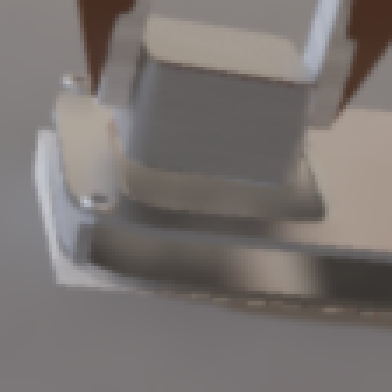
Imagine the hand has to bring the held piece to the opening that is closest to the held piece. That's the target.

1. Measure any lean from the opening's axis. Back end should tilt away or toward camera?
toward
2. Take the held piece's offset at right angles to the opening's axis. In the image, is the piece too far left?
Yes
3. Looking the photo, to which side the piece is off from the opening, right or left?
Left
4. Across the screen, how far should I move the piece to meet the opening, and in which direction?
4 mm to the right
